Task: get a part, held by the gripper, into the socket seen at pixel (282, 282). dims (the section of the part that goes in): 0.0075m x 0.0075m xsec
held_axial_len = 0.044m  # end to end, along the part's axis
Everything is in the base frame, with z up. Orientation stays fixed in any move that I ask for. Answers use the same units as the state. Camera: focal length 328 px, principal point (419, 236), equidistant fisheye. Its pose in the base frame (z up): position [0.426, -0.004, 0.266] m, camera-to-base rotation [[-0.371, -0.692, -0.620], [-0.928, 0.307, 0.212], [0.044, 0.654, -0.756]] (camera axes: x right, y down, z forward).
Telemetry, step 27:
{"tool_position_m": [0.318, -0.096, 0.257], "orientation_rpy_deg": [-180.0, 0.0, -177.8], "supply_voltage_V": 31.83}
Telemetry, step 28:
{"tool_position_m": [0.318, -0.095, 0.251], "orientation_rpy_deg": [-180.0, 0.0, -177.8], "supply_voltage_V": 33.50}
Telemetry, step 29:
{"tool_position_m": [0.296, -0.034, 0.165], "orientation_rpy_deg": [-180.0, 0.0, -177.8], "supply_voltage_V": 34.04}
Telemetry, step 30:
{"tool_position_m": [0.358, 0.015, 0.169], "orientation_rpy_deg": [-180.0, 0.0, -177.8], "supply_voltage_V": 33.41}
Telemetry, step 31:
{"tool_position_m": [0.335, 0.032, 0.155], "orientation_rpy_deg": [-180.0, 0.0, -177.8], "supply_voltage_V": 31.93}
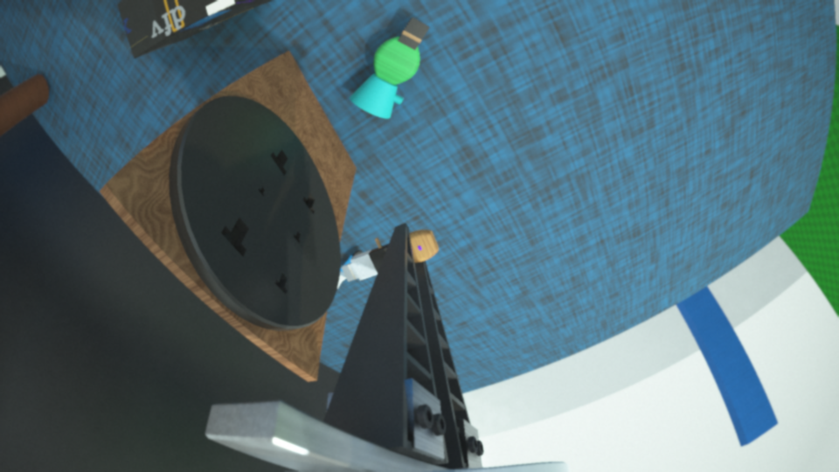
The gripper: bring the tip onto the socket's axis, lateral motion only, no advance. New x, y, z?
[0.352, 0.032, 0.168]

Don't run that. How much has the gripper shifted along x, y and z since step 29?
[0.039, 0.066, -0.010]

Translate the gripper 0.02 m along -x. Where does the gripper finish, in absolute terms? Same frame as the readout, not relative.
[0.315, 0.032, 0.155]
